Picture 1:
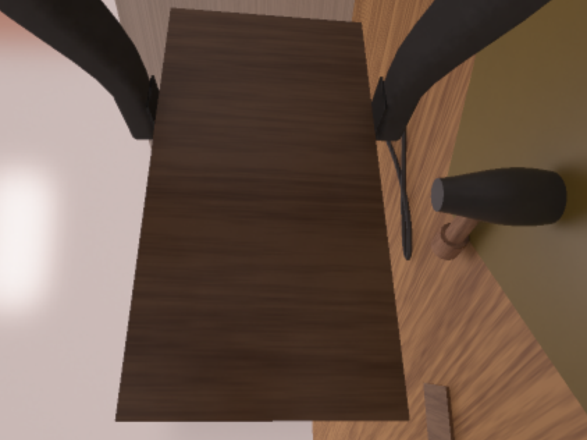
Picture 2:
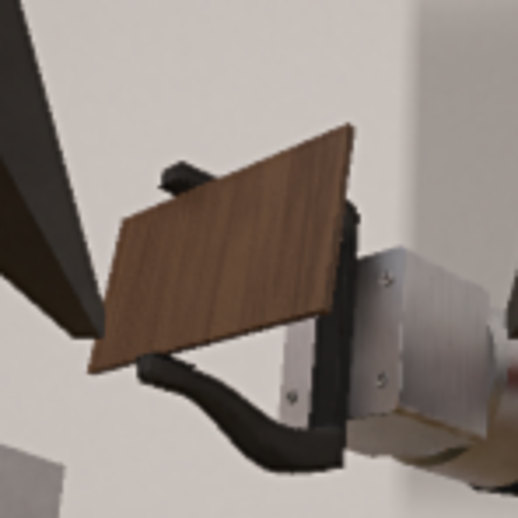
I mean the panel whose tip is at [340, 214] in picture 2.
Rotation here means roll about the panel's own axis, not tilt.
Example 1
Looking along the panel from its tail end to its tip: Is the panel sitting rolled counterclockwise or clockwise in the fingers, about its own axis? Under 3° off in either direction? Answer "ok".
Counterclockwise

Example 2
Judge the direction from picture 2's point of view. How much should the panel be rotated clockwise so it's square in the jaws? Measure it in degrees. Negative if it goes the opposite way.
-5

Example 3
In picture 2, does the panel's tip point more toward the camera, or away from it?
Toward

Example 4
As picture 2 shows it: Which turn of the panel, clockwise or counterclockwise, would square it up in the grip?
Counterclockwise
